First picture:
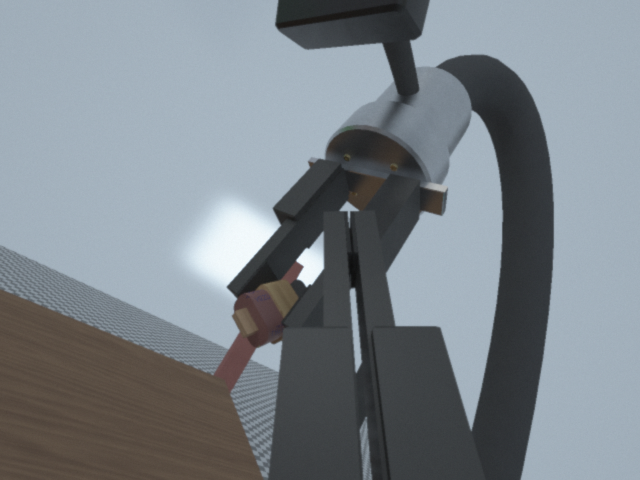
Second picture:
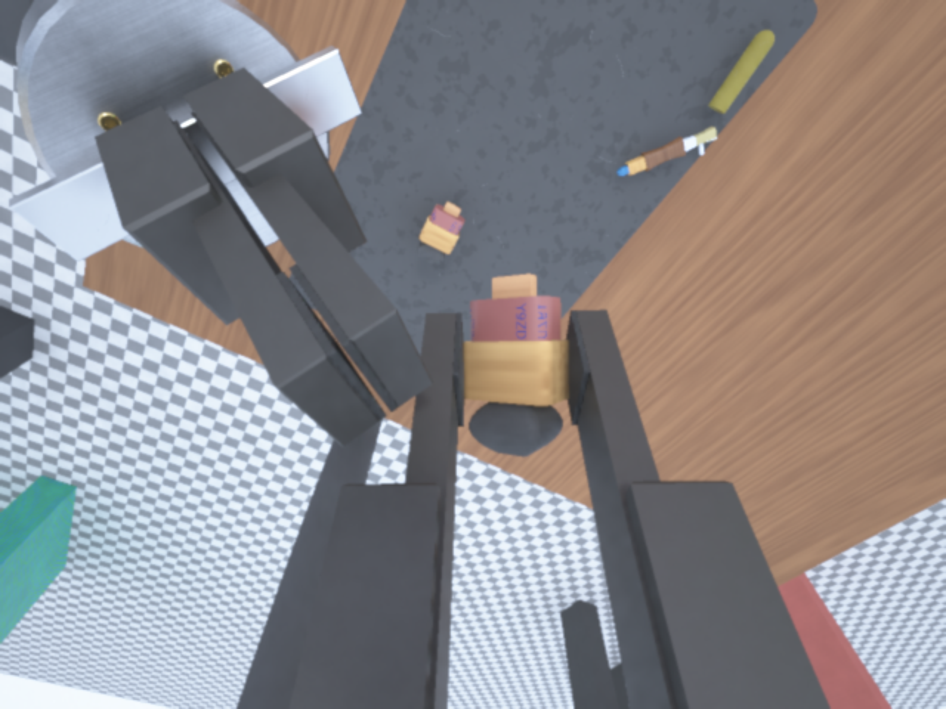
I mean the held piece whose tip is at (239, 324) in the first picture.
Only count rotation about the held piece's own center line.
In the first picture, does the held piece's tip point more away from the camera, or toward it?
Toward

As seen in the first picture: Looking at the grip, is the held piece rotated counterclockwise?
No
